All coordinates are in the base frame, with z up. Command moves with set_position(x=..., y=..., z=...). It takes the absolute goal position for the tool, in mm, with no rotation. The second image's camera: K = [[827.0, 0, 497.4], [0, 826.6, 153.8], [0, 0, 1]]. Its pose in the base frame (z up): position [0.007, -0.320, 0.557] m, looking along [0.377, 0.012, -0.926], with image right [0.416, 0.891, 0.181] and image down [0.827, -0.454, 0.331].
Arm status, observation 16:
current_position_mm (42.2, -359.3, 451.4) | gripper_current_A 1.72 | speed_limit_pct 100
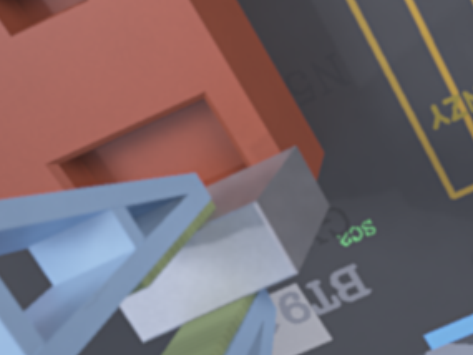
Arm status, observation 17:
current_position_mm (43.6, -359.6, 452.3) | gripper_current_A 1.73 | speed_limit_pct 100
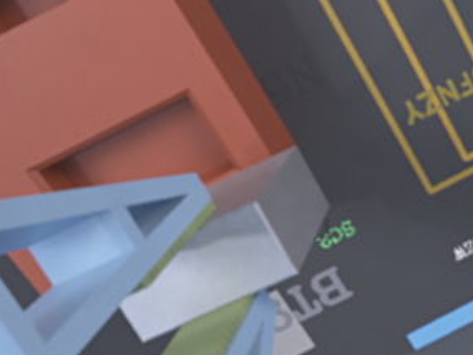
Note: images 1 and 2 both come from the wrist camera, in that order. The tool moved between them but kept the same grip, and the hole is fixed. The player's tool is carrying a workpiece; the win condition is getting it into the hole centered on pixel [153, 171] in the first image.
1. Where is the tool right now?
(43.6, -359.6, 452.3)
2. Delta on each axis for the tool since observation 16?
(1.4, -0.3, 0.9)
